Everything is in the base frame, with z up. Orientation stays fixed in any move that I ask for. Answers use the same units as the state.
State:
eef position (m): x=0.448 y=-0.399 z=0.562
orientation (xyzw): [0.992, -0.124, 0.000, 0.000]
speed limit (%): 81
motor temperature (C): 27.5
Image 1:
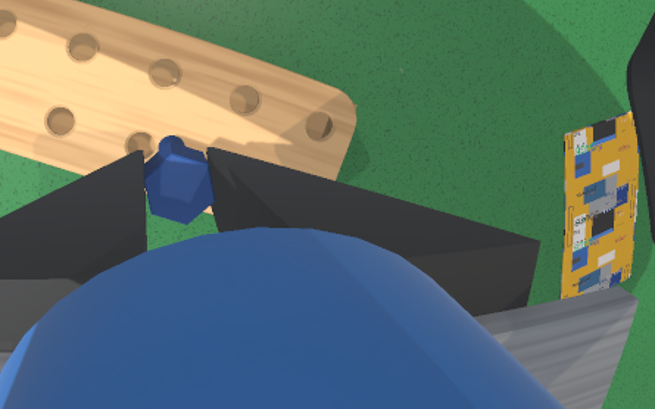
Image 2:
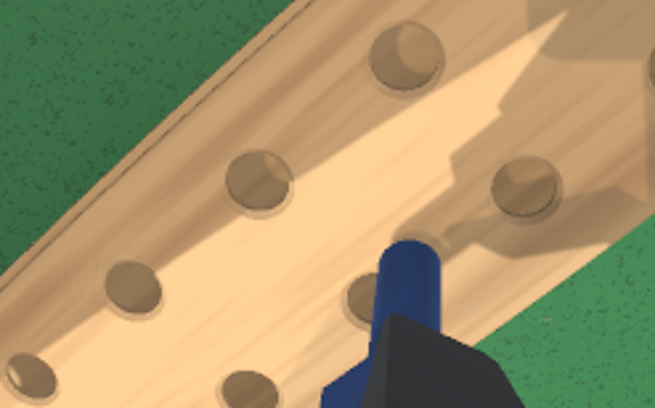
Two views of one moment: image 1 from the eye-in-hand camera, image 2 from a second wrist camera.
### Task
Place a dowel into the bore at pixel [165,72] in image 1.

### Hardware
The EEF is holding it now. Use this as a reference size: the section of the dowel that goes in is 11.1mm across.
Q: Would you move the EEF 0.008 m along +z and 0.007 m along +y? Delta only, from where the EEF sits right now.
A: x=0.000 y=0.007 z=0.008
